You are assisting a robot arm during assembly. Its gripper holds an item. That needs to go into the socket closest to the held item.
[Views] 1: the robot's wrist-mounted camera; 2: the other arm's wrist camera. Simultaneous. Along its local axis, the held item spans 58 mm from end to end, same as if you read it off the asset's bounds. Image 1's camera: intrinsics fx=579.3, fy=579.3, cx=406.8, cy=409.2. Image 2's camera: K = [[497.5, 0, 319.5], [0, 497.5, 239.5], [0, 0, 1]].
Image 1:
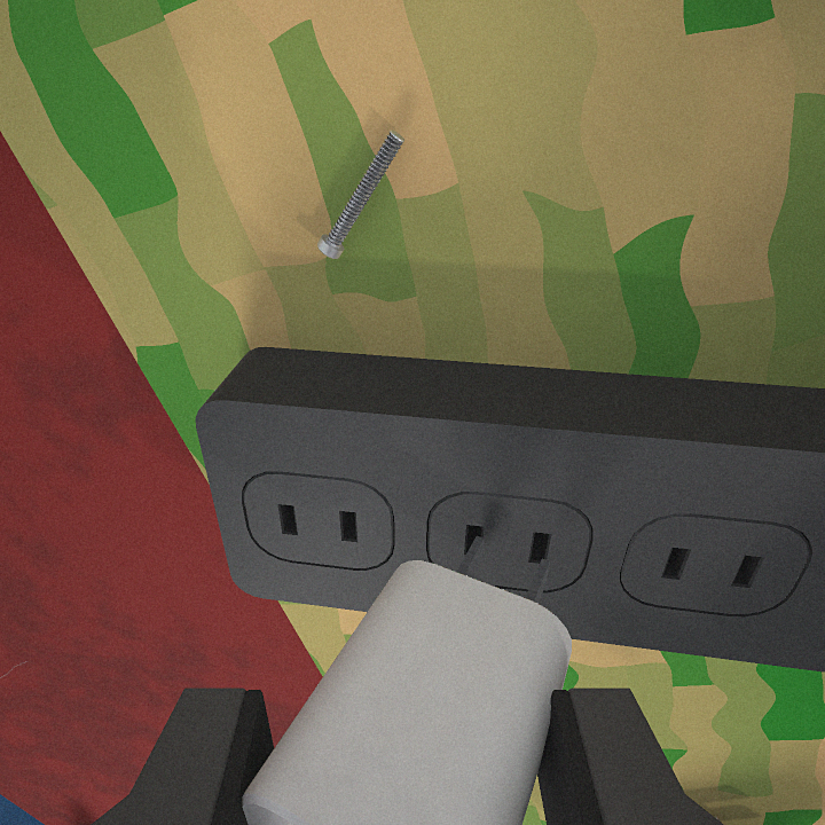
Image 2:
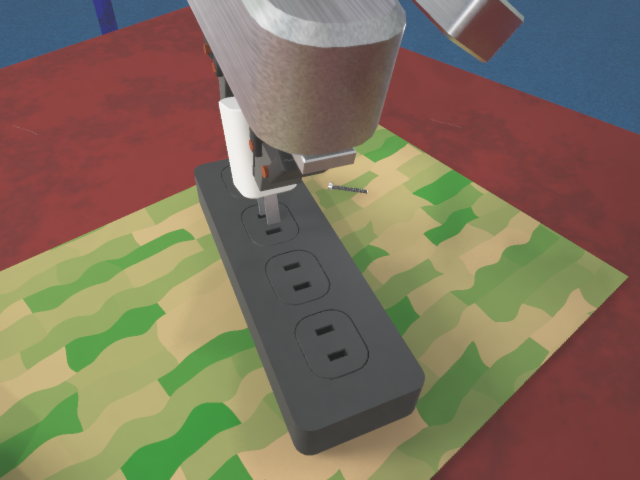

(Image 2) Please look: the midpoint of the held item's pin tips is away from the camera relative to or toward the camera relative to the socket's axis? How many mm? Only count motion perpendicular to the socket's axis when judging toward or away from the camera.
Toward, 1 mm
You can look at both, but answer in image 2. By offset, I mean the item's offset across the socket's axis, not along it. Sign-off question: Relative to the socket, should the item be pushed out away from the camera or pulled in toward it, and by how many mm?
Out away from the camera, 1 mm
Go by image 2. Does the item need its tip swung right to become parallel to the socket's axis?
No
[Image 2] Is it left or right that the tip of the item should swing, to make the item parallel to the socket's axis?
Left
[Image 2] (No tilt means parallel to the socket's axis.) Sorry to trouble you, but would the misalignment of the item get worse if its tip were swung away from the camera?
No
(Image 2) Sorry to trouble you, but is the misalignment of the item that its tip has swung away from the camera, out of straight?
No
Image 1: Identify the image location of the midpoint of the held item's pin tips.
[511, 558]
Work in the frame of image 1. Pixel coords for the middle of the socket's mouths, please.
[506, 544]
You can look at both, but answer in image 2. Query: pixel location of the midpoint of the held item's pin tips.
[270, 218]
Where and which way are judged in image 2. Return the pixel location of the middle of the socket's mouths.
[269, 222]
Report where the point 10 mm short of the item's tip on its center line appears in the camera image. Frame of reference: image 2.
[267, 200]
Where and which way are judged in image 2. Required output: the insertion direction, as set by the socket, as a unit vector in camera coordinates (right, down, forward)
[-0.03, 0.71, 0.71]
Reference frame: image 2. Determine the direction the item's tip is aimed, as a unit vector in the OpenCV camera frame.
[0.09, 0.88, 0.47]
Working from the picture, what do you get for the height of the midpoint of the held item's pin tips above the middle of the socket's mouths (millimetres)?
4 mm
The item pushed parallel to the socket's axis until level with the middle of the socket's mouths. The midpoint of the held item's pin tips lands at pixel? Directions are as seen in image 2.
[270, 223]
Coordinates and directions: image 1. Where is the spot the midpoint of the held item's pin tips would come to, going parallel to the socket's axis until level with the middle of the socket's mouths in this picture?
[511, 545]
